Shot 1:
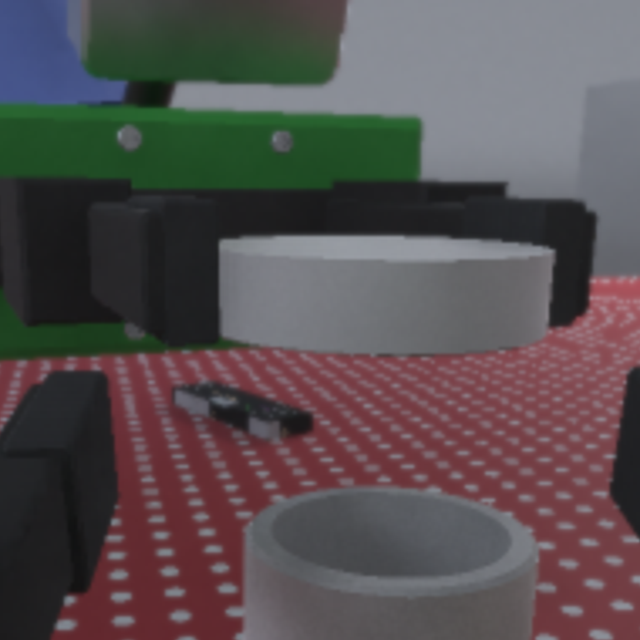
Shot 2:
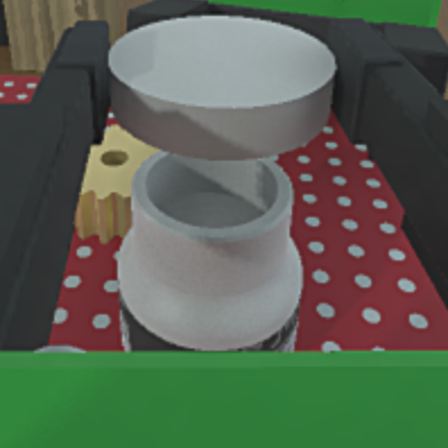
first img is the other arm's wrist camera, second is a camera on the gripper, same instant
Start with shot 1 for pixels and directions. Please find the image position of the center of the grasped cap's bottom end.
x=372, y=326
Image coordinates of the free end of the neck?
x=389, y=530
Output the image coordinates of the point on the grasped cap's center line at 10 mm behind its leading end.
x=375, y=255
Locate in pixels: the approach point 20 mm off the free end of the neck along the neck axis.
x=396, y=393
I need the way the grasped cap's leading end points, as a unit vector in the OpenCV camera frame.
[-0.01, 0.96, 0.27]
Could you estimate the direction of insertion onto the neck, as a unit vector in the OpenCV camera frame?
[-0.01, 0.96, 0.27]
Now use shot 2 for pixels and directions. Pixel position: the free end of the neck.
x=211, y=182
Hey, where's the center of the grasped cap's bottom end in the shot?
x=218, y=99
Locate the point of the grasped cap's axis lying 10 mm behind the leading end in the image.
x=219, y=58
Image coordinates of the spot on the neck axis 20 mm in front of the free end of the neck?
x=213, y=114
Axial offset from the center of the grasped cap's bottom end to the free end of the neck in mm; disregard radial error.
28 mm
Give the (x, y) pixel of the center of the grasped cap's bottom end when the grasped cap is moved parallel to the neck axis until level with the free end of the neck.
x=214, y=200
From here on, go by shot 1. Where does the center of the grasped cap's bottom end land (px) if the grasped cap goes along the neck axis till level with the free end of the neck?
x=365, y=513
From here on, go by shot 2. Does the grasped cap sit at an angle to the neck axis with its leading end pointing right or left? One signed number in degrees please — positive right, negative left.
0
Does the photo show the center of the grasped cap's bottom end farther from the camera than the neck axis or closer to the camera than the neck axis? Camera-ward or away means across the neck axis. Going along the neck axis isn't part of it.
Closer
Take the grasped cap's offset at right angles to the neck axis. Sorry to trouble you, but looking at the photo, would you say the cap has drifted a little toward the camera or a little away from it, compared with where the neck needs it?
toward
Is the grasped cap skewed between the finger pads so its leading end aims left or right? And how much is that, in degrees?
0 degrees
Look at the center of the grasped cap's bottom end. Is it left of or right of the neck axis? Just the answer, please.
Right
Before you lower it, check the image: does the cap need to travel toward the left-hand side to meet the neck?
Yes
